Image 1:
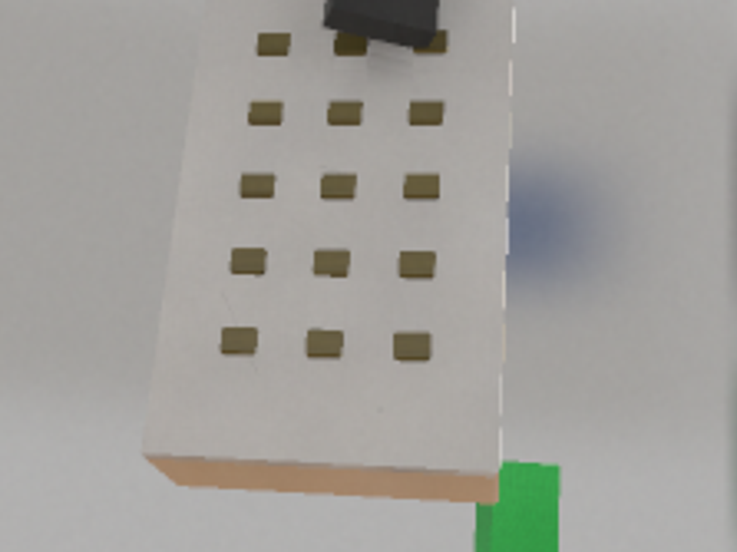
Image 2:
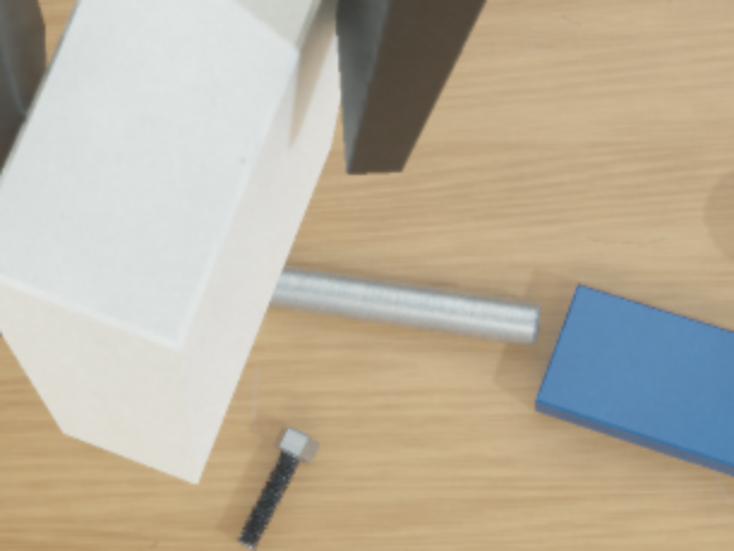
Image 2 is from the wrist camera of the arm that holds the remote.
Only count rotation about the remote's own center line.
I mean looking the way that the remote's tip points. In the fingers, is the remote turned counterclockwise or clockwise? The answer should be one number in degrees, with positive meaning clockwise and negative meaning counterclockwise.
24

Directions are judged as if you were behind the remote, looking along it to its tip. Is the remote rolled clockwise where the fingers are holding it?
yes
